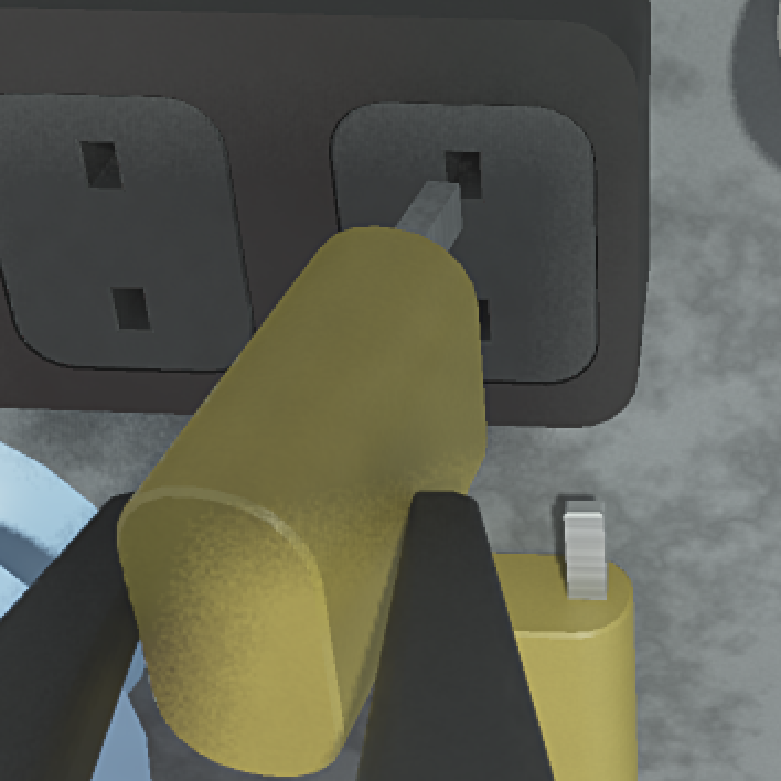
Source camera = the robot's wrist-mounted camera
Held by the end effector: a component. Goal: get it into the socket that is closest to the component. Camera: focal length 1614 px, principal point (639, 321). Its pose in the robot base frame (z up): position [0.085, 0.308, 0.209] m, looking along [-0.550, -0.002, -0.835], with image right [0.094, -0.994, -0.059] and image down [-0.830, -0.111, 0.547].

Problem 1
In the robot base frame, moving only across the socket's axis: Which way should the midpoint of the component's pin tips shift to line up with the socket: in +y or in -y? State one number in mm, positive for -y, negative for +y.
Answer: +1
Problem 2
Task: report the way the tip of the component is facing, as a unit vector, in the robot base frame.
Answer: [0.02, -0.16, -0.99]
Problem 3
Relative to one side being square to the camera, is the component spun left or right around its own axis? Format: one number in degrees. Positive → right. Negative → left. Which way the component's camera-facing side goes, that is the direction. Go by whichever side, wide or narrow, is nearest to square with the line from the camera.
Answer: -29
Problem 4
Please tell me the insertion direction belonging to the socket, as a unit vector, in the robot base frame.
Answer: [0.00, 0.00, -1.00]
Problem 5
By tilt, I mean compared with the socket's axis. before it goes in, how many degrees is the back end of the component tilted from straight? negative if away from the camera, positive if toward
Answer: -3°
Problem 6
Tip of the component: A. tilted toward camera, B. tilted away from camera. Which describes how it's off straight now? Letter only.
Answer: A
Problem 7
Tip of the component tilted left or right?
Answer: Right
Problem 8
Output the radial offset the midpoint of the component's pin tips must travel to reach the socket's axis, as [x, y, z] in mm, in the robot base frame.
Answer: [-0.4, -0.9, 0.0]
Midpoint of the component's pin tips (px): (452, 278)
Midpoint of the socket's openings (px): (468, 251)
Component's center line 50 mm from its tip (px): (298, 532)
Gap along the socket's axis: 8 mm
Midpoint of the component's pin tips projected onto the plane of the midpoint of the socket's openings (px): (461, 247)
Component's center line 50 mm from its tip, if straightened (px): (375, 537)
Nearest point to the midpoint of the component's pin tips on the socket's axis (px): (459, 281)
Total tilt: 9°
